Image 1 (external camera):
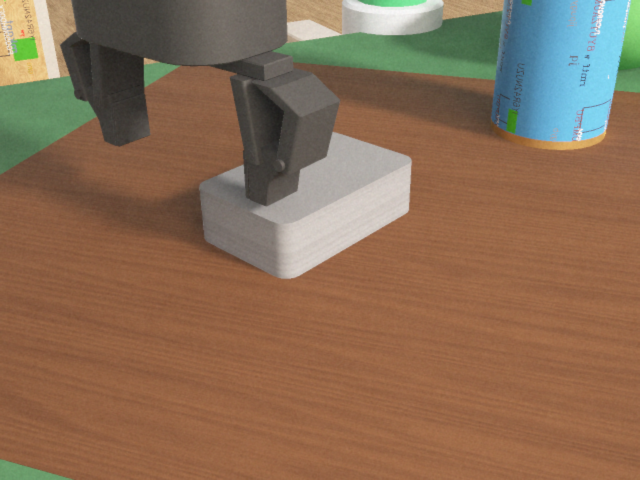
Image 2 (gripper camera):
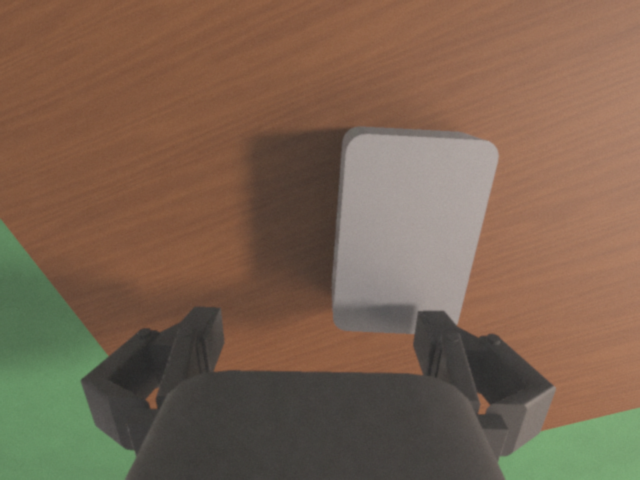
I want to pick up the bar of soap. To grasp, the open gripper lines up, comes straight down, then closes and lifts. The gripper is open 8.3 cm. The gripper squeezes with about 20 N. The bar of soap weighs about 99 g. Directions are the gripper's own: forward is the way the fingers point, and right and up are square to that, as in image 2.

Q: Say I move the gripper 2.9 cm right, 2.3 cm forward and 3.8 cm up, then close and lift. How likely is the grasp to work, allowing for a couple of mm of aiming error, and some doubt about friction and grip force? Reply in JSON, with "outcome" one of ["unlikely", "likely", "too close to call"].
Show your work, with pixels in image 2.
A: Open fingertips: (293, 223) and (477, 226)
Their height above the table: 0.8 cm
Way in: clear.
The fingers overlap it by 1.7 cm from their tips.
Width at the pads: 5.5 cm
Once gripped, the pads press on it head-on.
Weight: about 99 g
Center of mass: (401, 234), 0.3 cm horizontally from the middle of where it's gripped
The pads can hold that.
Answer: {"outcome": "likely"}

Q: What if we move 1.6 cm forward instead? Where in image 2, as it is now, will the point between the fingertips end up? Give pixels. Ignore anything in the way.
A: (319, 305)

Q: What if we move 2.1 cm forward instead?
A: (319, 300)

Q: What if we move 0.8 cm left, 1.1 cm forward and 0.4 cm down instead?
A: (301, 318)

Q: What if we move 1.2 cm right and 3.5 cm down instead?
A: (344, 387)

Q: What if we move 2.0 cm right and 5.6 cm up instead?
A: (376, 203)

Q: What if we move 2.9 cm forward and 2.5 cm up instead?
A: (320, 246)
